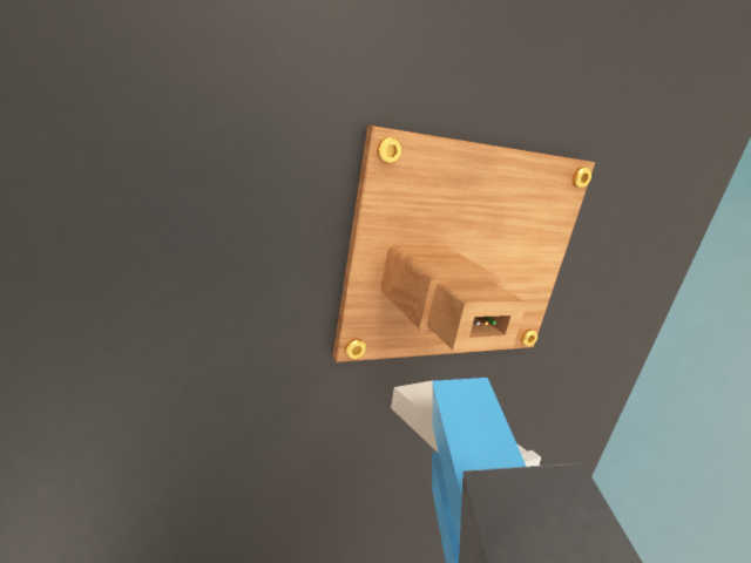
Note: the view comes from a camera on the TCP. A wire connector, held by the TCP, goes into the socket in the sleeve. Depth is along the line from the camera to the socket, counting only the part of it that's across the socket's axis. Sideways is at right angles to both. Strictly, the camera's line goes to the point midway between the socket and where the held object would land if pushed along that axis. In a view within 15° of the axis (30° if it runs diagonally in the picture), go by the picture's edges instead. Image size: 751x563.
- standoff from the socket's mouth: 6 mm
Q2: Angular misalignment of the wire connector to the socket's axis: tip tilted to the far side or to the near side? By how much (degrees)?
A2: 1.7° to the near side
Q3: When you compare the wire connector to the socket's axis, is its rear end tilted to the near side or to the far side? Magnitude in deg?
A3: 1.7° to the far side
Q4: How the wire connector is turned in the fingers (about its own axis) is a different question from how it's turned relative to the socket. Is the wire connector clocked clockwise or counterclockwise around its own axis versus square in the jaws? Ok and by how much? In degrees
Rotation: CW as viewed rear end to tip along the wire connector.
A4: 15.1° clockwise
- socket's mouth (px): x=490, y=326
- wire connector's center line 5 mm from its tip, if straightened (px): x=422, y=407
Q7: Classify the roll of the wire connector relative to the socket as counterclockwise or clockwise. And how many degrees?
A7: 1.2° clockwise
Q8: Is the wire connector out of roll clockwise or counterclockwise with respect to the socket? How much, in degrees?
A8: 1.2° clockwise
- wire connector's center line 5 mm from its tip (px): x=425, y=405
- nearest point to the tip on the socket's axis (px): x=505, y=337
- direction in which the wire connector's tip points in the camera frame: [-0.49, -0.27, 0.83]
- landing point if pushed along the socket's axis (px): x=399, y=378
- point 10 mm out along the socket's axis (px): x=518, y=347
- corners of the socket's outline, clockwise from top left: x=474, y=316, x=511, y=315, x=505, y=335, x=468, y=337
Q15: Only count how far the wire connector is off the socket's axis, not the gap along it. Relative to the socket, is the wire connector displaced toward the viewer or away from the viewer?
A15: Toward the viewer
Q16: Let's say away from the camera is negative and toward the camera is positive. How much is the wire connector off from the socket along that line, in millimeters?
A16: +9 mm
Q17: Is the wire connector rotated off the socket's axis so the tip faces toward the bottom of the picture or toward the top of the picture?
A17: down
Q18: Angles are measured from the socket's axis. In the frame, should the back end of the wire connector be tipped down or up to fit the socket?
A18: down
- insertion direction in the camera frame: [-0.37, -0.38, 0.85]
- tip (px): x=411, y=393
